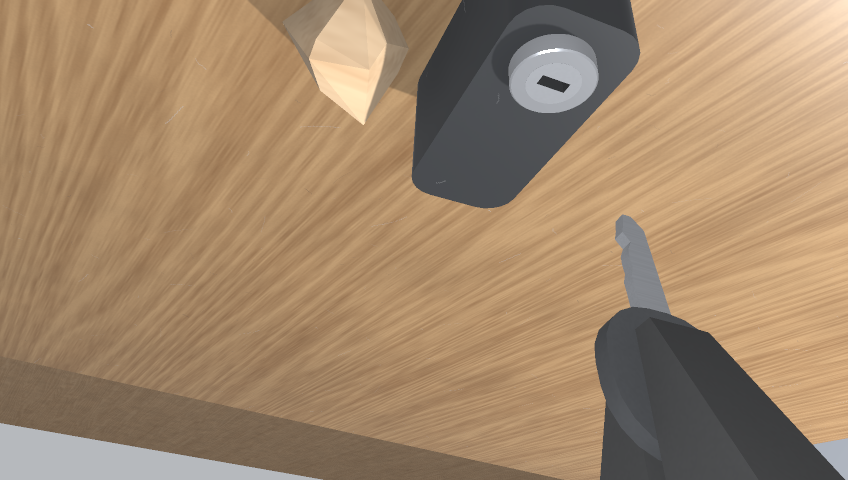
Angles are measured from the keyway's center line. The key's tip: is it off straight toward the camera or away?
Away, by 8°.
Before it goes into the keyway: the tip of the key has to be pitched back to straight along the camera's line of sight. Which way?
Toward the lens
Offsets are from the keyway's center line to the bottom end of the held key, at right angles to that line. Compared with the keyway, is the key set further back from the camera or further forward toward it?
Further back
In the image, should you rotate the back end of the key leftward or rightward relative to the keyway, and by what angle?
Leftward, 6°
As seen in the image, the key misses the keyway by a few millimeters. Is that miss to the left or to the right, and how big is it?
To the right, 11 mm
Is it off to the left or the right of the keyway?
right
